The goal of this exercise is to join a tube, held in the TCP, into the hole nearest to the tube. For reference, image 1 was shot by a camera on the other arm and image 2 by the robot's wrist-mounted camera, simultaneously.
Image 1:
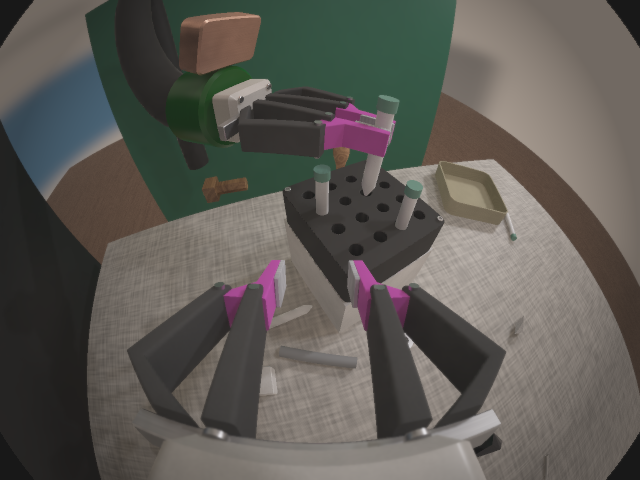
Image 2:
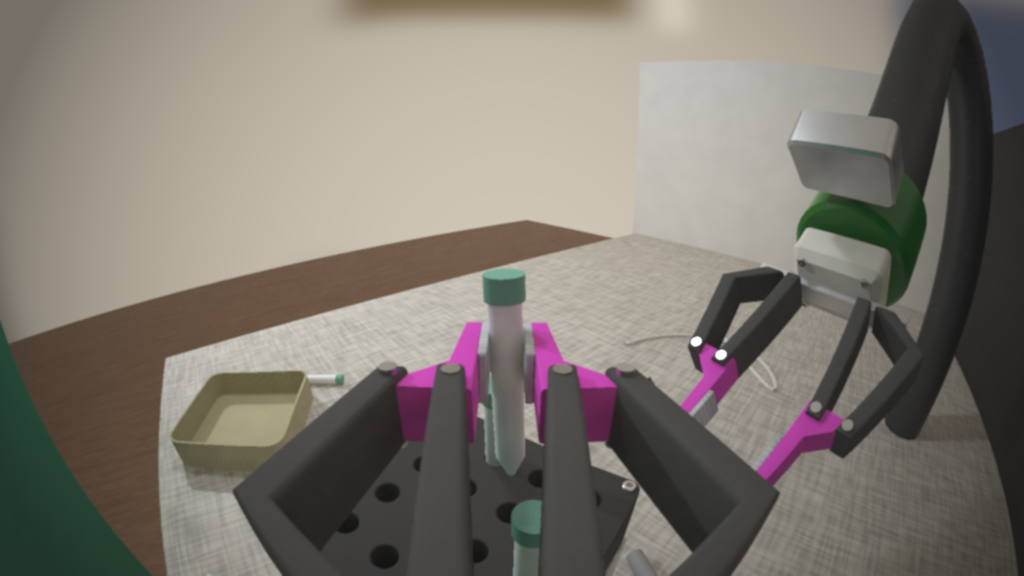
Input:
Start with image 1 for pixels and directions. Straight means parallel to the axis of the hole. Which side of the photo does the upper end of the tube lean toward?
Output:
The right.
